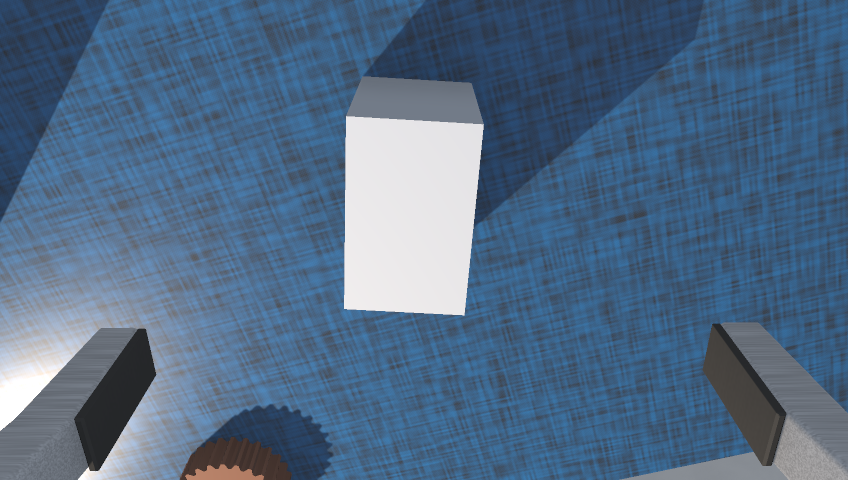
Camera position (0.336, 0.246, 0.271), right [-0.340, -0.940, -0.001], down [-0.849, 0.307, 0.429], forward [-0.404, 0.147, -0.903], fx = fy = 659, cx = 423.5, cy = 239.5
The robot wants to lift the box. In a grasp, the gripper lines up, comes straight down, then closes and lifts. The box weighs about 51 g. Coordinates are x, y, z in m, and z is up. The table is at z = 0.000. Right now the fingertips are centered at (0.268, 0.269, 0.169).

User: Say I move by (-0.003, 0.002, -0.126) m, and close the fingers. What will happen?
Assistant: It's held firmly, and lifts cleanly.

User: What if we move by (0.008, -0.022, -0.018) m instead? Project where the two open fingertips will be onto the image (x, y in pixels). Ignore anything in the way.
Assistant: (262, 239) and (777, 234)

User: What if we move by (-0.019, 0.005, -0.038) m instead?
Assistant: (228, 328) and (639, 325)

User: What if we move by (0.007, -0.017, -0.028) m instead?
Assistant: (255, 229) and (731, 225)

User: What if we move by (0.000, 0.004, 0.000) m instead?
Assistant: (133, 357) and (685, 352)

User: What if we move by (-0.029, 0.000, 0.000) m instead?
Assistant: (224, 463) and (730, 459)

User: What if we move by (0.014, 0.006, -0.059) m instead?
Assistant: (187, 185) and (586, 181)

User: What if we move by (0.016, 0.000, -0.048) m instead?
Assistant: (191, 186) and (619, 181)
